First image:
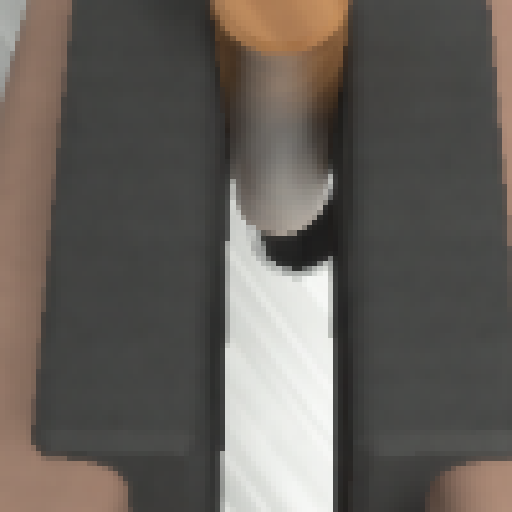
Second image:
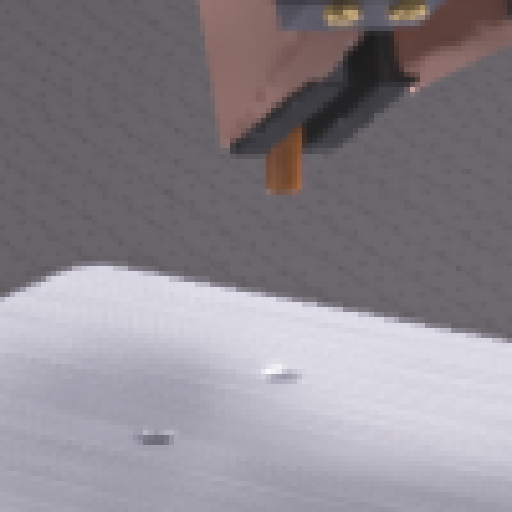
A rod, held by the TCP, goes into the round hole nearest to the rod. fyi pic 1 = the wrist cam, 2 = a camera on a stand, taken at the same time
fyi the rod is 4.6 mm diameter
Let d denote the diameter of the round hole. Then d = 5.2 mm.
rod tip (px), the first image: (279,190)
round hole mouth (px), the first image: (298,227)
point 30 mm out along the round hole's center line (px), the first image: (270,181)
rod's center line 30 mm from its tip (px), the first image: (280,48)
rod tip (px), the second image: (283,192)
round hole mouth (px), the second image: (282,374)
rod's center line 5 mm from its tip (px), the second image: (283,154)
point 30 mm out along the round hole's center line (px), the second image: (282,152)
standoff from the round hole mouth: 24.7 mm
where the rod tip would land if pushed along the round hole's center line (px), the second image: (282,373)
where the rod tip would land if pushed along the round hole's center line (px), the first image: (301,226)

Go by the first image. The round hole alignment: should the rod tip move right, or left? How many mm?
left, 0.2 mm
